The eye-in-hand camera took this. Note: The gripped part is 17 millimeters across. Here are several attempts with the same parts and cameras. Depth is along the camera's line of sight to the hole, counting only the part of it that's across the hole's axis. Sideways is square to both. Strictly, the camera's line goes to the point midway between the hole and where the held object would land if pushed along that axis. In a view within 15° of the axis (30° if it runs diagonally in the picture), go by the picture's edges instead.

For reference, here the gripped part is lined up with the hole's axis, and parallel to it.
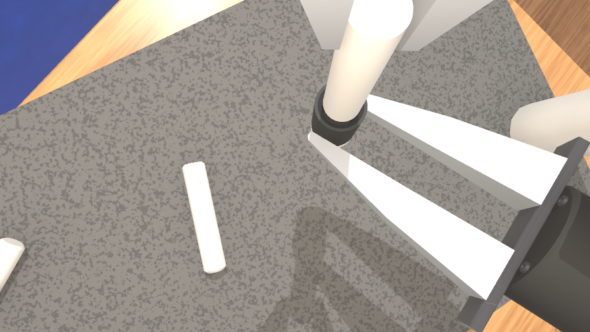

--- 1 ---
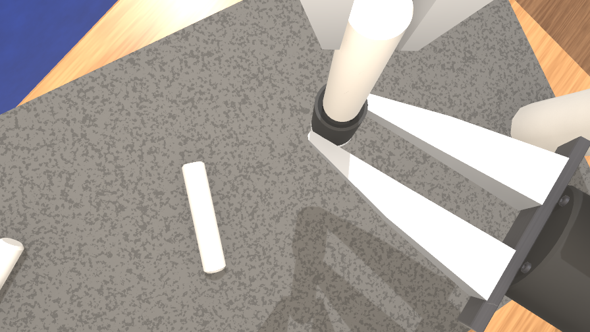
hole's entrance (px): (341, 105)

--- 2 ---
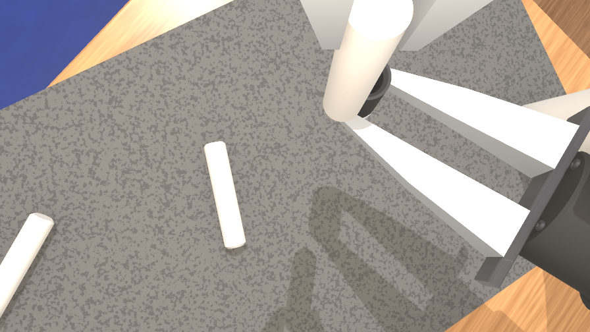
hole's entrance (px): (366, 76)

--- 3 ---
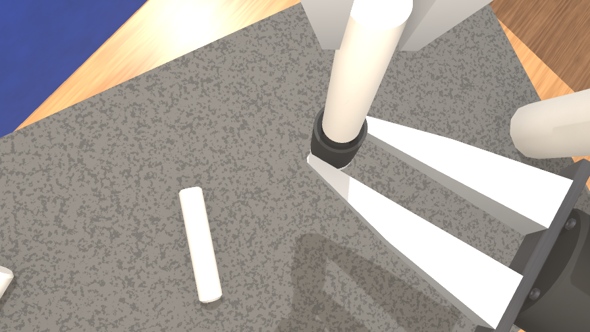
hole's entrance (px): (340, 126)

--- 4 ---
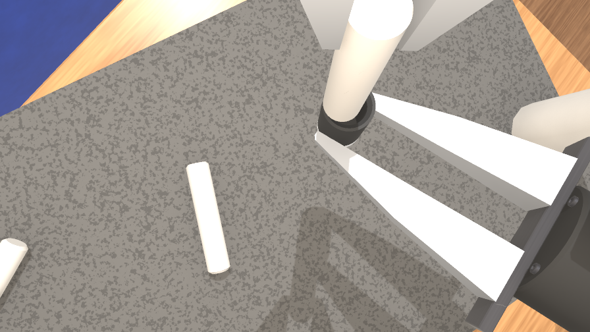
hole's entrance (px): (348, 105)

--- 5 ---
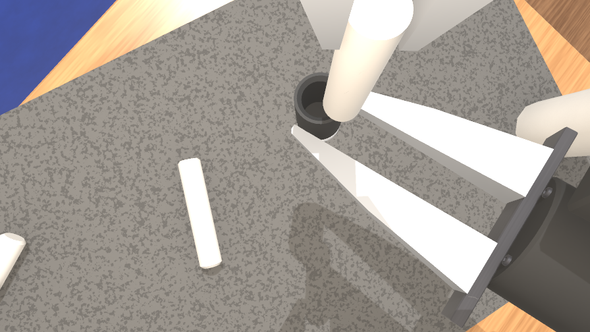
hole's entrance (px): (320, 97)
